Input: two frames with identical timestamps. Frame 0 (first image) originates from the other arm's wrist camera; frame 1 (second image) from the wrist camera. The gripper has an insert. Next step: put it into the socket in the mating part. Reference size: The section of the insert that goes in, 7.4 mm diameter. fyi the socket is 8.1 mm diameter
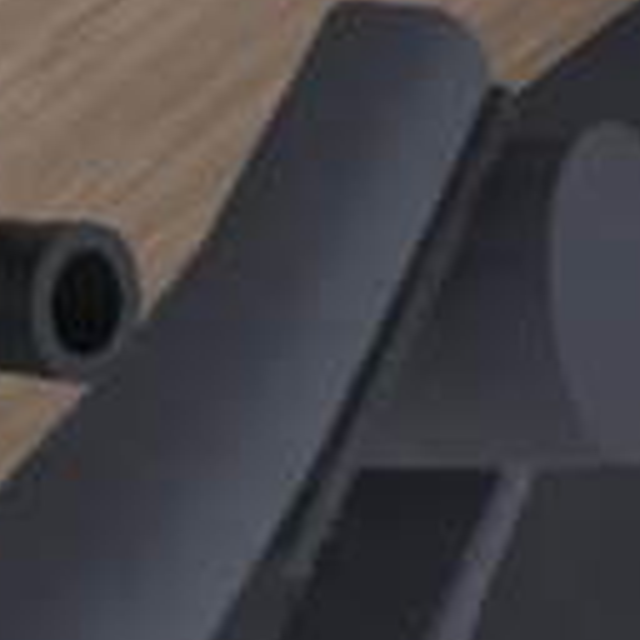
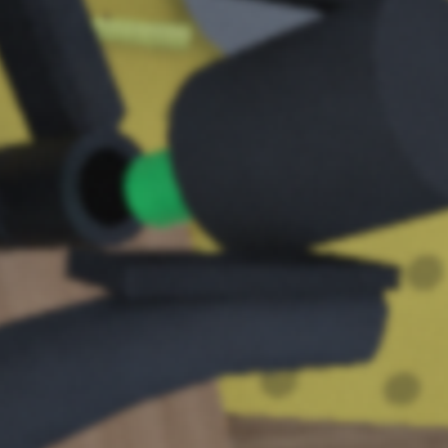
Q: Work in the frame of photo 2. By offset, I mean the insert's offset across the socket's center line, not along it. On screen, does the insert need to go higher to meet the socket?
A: Yes
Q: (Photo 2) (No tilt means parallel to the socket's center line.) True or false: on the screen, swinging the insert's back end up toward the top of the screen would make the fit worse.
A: True
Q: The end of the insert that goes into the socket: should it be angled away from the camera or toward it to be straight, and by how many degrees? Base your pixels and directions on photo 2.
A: Away from the camera, 5°
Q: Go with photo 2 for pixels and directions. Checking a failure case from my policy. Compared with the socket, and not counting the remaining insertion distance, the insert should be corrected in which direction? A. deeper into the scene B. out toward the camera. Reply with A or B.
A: A
